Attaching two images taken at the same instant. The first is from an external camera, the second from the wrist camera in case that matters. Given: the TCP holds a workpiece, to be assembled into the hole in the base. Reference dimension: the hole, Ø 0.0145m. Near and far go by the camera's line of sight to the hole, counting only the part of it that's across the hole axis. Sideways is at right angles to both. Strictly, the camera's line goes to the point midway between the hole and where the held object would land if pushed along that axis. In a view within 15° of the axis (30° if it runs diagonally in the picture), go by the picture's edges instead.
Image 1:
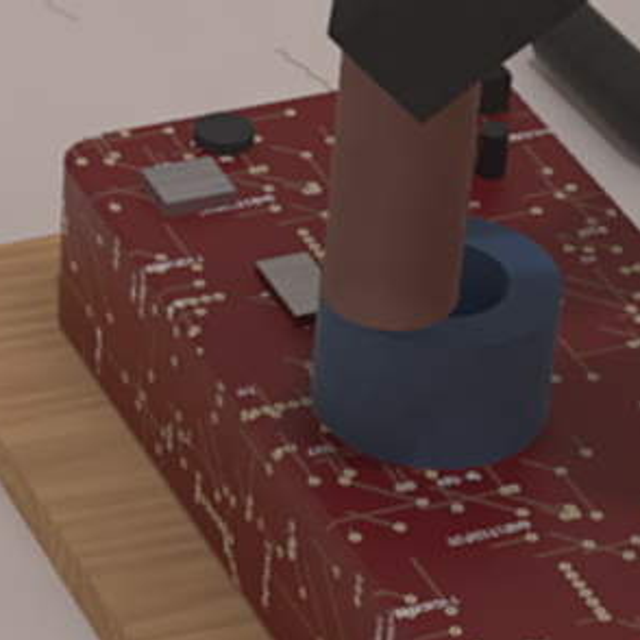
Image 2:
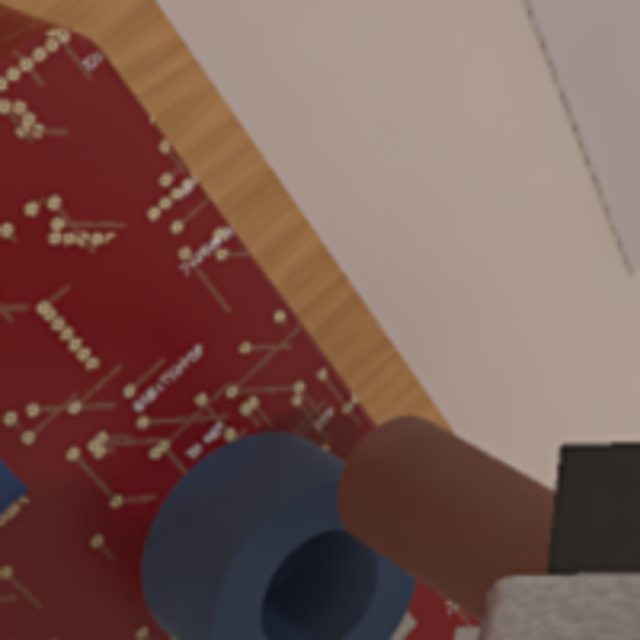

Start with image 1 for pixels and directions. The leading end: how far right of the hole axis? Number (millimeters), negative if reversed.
-5
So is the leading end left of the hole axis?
Yes
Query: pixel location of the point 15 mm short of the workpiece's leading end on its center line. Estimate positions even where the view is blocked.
[401, 167]
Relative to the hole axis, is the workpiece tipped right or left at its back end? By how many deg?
0.0°
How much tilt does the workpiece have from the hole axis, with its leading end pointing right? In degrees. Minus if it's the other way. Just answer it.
0.0
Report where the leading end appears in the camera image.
[389, 291]
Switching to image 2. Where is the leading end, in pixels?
[394, 478]
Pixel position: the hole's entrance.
[321, 593]
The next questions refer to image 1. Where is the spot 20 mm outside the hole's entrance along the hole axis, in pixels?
[458, 117]
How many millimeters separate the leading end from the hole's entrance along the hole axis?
8 mm
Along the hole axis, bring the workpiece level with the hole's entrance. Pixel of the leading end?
[383, 353]
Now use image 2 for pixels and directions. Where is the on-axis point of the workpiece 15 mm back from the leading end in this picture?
[481, 532]
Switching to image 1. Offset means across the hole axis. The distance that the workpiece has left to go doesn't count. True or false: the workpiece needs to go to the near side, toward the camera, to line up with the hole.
False
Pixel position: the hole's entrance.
[441, 278]
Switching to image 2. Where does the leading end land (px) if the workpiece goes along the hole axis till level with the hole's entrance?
[353, 453]
